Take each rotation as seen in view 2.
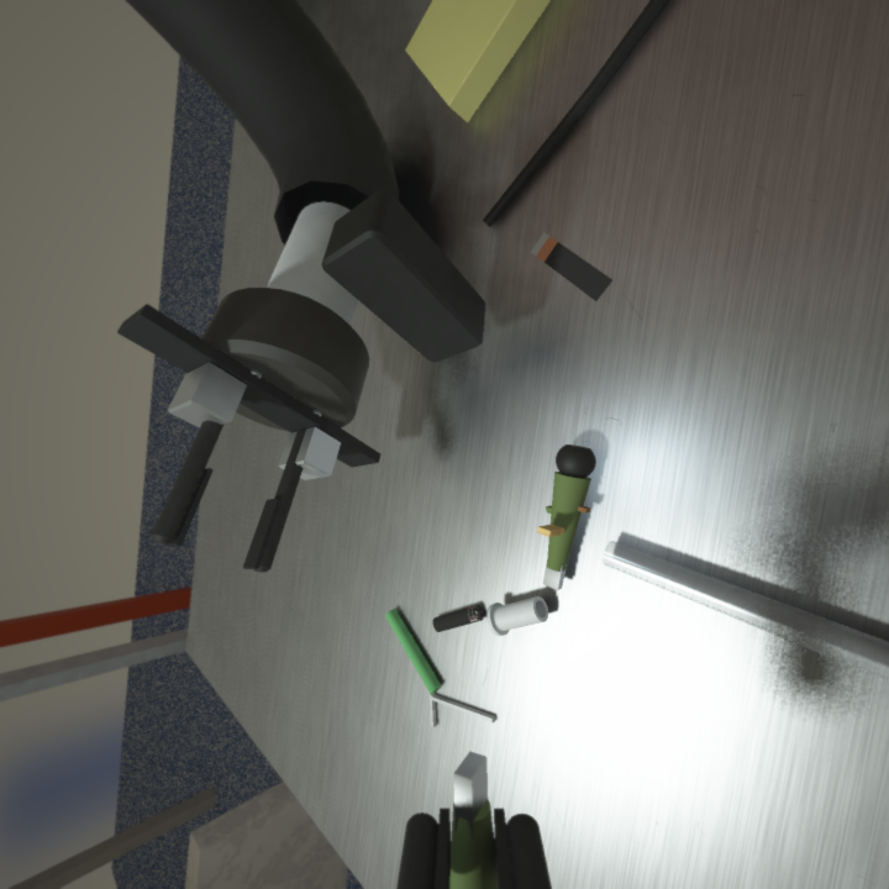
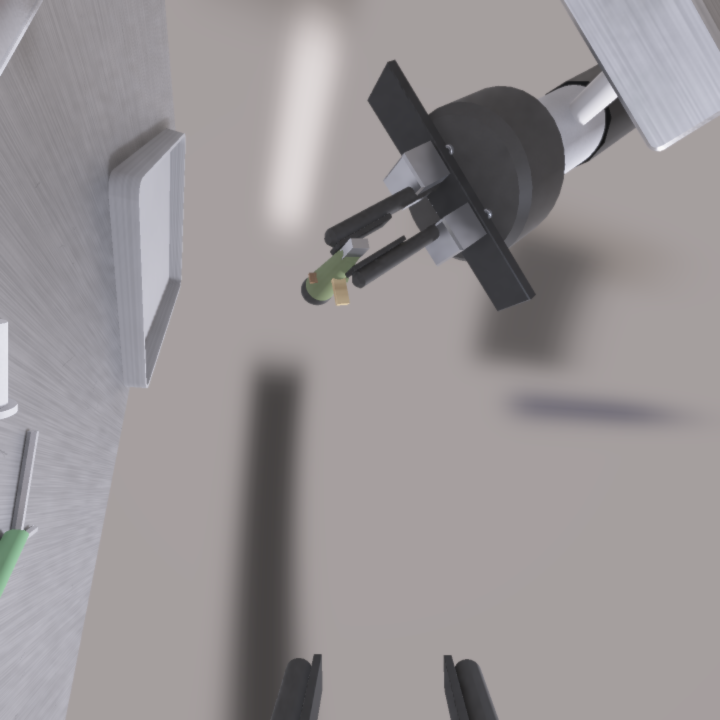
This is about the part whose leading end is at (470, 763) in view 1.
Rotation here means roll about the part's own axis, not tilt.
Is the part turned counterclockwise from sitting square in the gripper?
no
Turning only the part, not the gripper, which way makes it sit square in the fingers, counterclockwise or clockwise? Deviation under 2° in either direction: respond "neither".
counterclockwise
